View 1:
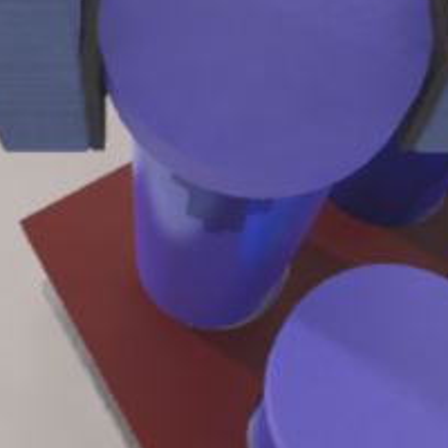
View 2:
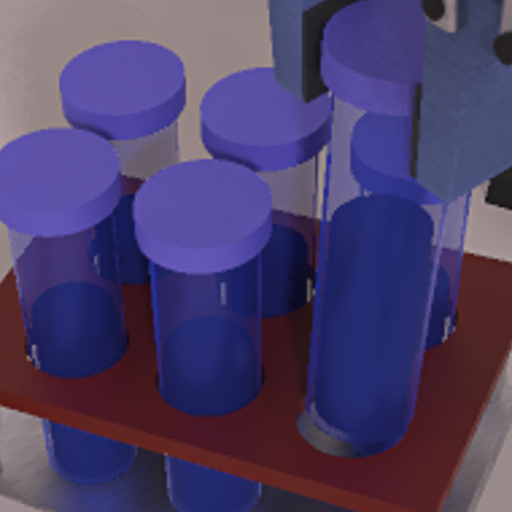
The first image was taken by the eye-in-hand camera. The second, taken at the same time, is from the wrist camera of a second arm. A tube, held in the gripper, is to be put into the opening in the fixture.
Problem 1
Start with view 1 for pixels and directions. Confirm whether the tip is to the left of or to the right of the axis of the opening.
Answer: Left

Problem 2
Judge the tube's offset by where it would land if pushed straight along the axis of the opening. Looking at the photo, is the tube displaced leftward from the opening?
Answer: Yes

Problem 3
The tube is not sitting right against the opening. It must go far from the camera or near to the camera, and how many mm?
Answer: Far from the camera, by 1.2 mm.

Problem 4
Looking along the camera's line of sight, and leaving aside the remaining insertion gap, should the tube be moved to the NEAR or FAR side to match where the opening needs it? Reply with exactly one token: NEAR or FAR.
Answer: FAR

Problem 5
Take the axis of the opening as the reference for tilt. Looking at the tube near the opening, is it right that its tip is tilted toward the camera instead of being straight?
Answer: No

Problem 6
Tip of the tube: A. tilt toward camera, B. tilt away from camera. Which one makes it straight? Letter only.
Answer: A
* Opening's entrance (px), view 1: (213, 253)
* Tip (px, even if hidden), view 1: (208, 256)
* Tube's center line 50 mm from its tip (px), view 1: (231, 157)
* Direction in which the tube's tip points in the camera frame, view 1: [-0.01, 0.37, 0.93]
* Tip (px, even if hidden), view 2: (359, 408)
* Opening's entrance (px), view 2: (352, 415)
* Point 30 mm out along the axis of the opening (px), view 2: (359, 312)
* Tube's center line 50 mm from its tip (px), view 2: (383, 217)
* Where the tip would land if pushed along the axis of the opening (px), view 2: (358, 415)
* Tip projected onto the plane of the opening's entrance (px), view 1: (208, 259)
